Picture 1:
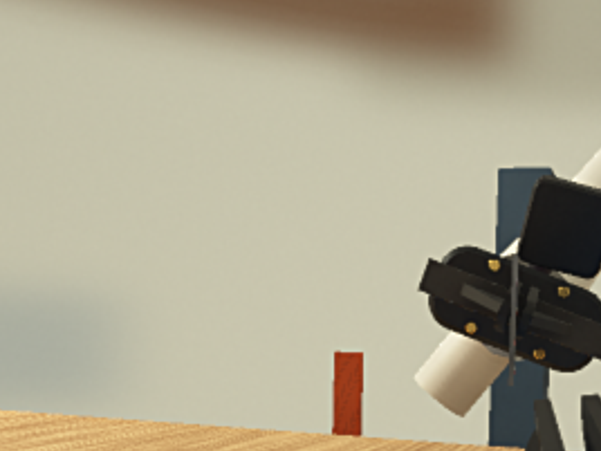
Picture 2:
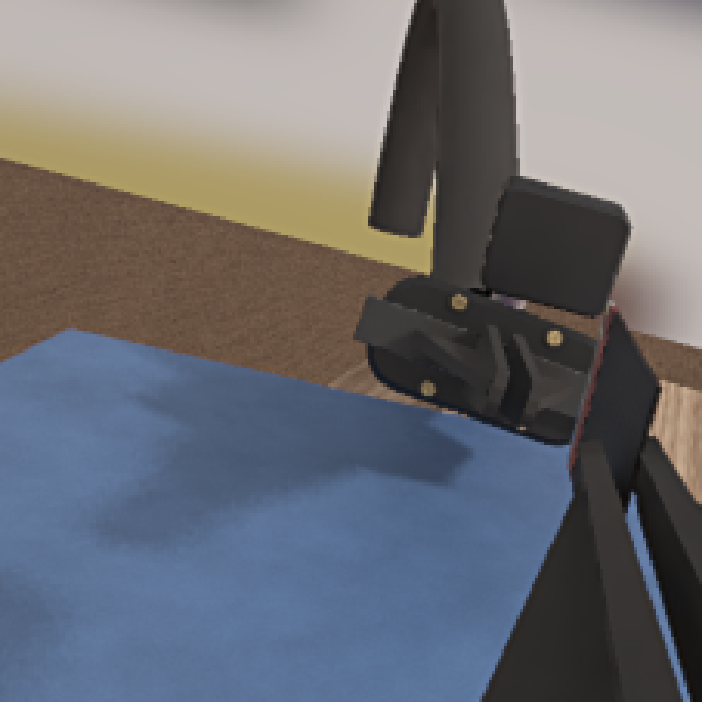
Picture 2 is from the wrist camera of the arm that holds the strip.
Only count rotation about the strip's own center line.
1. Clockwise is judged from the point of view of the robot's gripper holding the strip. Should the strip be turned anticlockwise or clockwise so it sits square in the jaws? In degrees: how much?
19 deg anticlockwise
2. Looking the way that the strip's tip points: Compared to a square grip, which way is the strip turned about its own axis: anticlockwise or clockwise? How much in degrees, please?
19 deg clockwise
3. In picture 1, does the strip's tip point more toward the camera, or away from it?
toward
